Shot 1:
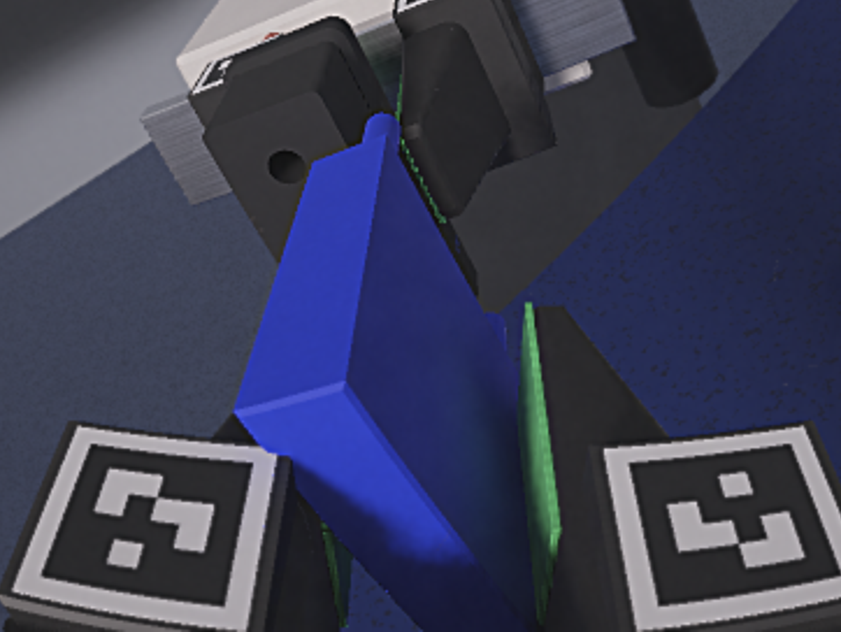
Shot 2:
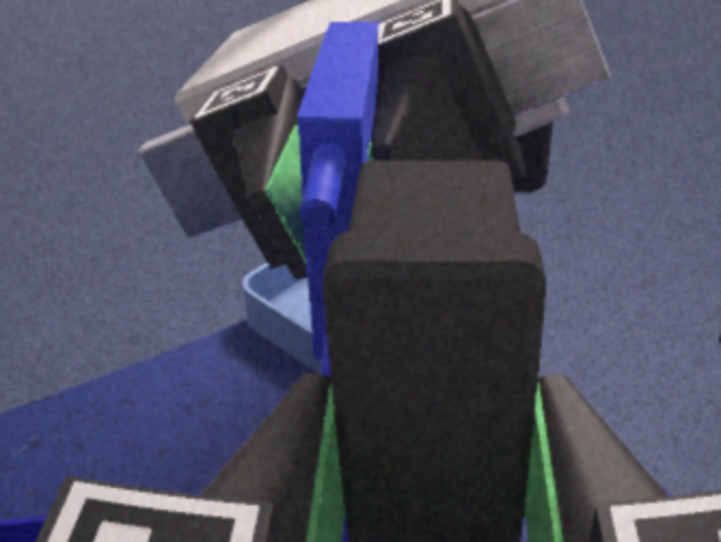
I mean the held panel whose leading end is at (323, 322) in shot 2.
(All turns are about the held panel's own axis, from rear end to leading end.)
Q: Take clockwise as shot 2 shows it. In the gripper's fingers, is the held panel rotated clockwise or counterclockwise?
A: clockwise

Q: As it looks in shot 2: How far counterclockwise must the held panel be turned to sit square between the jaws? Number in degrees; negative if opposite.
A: 24.5
